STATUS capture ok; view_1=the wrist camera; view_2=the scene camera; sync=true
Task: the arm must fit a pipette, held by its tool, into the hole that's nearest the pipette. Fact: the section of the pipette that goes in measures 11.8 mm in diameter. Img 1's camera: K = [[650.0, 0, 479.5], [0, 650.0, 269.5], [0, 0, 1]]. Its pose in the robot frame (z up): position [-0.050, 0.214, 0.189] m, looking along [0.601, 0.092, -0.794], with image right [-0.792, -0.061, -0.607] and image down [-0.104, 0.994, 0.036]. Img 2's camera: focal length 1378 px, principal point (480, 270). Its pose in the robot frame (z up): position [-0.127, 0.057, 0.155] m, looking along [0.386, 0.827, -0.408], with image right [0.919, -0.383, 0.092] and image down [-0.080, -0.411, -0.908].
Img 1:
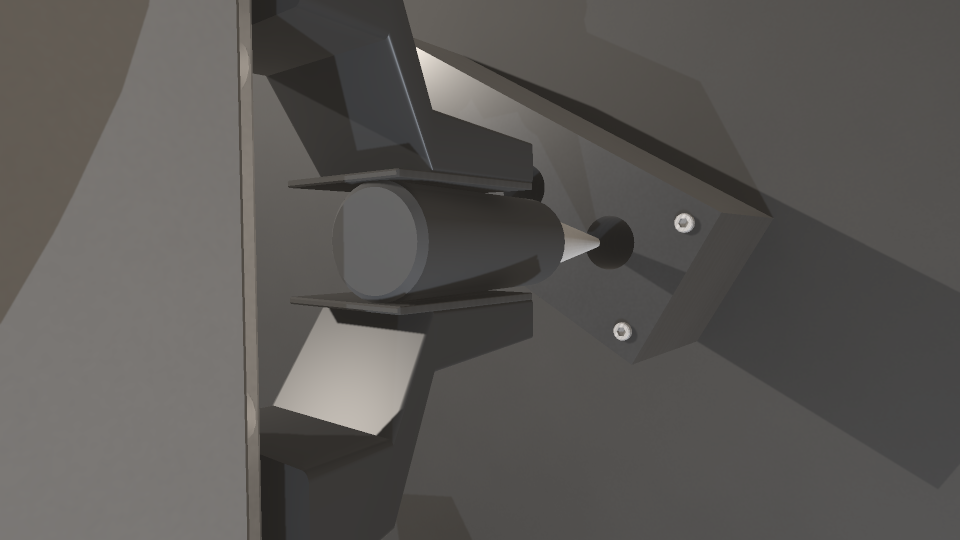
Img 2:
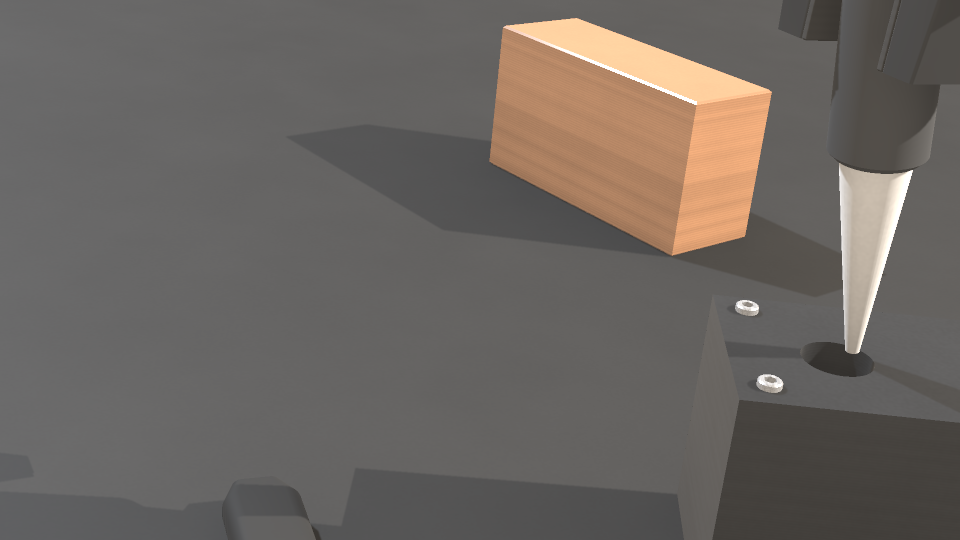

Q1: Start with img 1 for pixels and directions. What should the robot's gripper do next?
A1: Swing the pipette's back end 7 deg to the far side, pivoting on its tip. Shift the pipette 3 mm to the near side. Then slide it straight in.
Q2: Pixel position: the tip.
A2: (595, 242)
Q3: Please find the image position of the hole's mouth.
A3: (608, 242)
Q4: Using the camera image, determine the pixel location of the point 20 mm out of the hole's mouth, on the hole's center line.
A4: (565, 242)
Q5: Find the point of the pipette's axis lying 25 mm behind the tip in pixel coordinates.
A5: (550, 242)
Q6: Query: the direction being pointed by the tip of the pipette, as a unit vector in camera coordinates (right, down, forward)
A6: [0.51, -0.03, 0.86]
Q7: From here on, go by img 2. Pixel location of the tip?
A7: (852, 350)
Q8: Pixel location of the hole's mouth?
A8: (837, 358)
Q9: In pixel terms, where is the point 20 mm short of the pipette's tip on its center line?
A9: (865, 244)
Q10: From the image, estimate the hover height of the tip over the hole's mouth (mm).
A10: 1 mm
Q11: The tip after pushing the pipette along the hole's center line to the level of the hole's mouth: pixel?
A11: (850, 356)
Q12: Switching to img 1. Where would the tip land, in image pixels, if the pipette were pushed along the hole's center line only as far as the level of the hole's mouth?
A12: (597, 242)
